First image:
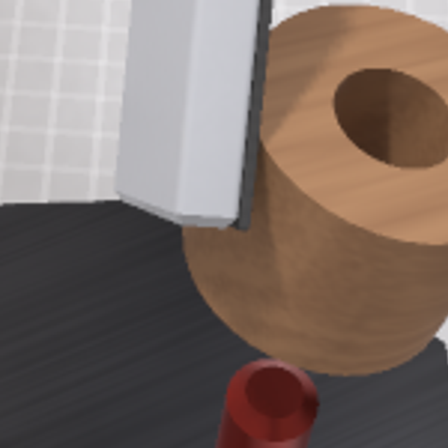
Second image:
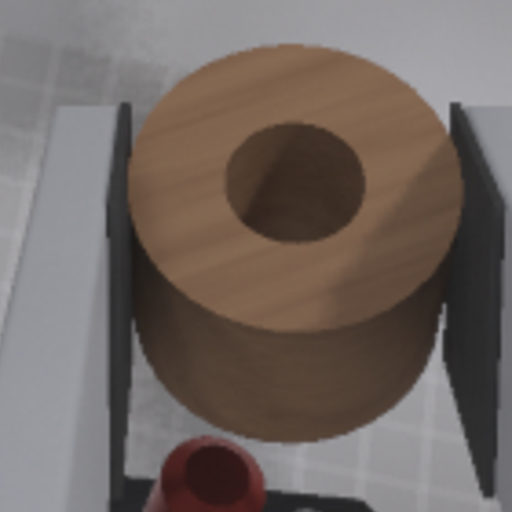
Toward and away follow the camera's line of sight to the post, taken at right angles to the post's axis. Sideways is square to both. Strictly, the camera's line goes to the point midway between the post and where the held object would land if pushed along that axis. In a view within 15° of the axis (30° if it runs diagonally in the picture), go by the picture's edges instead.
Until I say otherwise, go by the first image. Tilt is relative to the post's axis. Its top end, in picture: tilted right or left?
right
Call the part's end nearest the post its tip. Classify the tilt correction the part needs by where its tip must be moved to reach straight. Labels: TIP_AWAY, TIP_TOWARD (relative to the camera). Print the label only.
TIP_AWAY
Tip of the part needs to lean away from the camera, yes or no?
Yes
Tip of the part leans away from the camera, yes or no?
No
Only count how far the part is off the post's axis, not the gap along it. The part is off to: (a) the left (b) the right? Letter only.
b
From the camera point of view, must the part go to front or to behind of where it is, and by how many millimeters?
To behind, 1.4 mm
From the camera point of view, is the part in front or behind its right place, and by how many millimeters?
In front, 1.4 mm
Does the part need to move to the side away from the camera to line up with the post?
Yes
